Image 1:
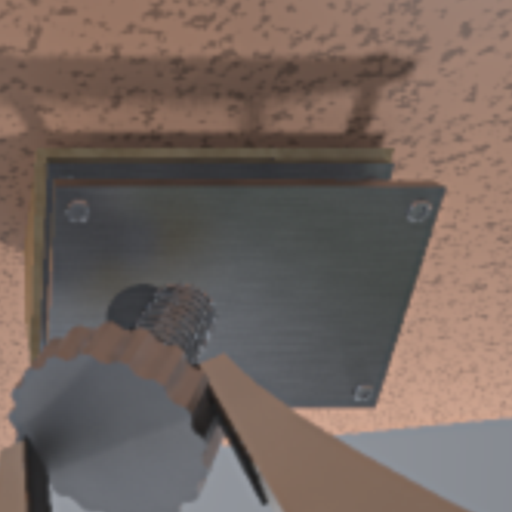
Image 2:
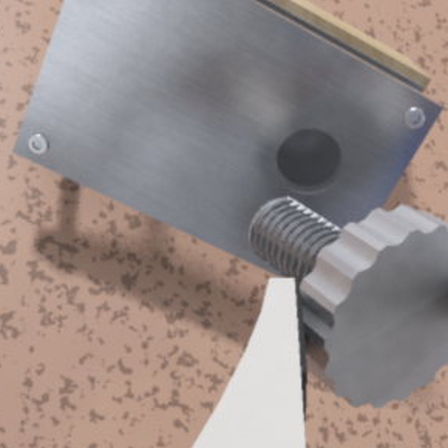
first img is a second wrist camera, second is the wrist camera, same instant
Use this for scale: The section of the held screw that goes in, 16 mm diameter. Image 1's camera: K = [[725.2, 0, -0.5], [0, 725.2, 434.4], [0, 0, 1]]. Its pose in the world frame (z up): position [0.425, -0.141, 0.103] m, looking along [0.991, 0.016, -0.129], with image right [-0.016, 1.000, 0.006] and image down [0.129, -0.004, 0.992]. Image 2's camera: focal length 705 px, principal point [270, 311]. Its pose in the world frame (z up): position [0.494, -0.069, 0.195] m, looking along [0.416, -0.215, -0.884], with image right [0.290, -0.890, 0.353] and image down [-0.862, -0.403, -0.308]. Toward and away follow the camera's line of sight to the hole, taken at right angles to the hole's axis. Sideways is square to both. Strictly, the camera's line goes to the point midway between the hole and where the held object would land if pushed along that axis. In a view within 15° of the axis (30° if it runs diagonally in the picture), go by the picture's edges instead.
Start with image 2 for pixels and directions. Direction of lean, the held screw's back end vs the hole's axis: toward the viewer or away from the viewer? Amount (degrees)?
8° away
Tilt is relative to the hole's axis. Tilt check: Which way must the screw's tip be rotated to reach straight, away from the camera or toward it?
The tip must be rotated 8° away from the camera.
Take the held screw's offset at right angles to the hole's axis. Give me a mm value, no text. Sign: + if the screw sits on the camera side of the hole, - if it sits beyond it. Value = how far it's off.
-7.3
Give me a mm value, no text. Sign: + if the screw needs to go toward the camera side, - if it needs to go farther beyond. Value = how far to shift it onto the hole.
7.3
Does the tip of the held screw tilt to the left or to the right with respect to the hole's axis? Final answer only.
Left
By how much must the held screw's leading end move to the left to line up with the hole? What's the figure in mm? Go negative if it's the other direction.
-9.6
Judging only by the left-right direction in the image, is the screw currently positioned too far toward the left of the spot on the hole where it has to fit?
Yes
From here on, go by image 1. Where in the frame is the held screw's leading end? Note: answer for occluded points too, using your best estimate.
[183, 313]
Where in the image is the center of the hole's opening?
[139, 316]
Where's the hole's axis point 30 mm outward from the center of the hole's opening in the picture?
[163, 368]
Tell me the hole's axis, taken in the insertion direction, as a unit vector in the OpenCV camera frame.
[-0.02, -0.53, 0.85]
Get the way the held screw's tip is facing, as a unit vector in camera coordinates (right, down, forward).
[0.47, -0.61, 0.64]
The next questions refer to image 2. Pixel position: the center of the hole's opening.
[309, 162]
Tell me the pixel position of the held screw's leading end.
[276, 227]
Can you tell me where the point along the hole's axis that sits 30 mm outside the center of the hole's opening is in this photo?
[315, 200]
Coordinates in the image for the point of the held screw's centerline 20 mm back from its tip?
[325, 262]
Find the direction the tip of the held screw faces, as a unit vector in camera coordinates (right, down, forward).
[-0.51, -0.46, 0.73]
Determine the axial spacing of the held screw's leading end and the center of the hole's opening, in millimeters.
25.4
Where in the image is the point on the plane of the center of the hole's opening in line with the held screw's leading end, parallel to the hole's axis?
[275, 192]
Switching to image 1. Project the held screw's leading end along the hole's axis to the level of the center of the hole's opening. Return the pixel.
[160, 274]
